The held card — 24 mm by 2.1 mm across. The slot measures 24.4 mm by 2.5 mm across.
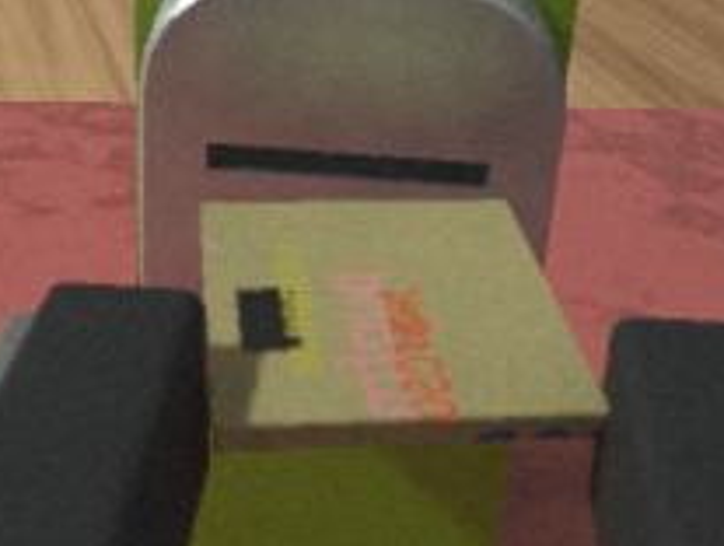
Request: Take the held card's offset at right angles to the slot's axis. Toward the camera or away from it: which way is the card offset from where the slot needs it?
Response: Toward

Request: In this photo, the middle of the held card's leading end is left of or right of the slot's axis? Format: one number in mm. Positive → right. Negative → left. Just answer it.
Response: 0.5

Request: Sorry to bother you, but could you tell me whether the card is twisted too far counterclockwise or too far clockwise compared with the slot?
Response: Counterclockwise

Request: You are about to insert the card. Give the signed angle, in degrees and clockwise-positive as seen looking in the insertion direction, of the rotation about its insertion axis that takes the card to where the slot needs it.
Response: +2°

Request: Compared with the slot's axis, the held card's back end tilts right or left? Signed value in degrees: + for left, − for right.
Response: -7

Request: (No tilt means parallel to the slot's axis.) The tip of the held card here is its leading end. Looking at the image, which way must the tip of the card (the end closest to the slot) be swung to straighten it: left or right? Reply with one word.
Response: right
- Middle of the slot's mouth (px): (349, 166)
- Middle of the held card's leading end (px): (355, 212)
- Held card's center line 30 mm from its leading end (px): (411, 414)
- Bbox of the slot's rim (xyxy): [206, 142, 491, 190]
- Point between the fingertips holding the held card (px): (404, 397)
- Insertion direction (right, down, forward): [-0.04, -0.52, 0.85]
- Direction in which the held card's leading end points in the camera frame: [-0.15, -0.51, 0.84]
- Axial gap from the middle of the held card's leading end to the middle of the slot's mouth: 12.1 mm
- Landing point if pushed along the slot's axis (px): (355, 154)
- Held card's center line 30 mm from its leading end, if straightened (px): (355, 417)
